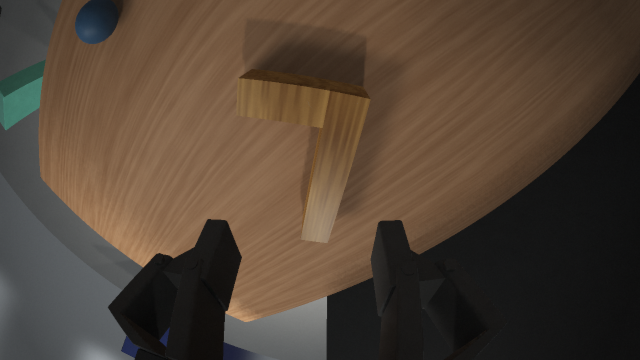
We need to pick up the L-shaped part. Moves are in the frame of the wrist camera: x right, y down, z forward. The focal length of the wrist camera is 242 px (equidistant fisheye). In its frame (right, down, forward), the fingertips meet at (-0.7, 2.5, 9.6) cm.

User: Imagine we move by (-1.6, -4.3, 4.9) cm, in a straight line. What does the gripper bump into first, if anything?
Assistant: Nothing
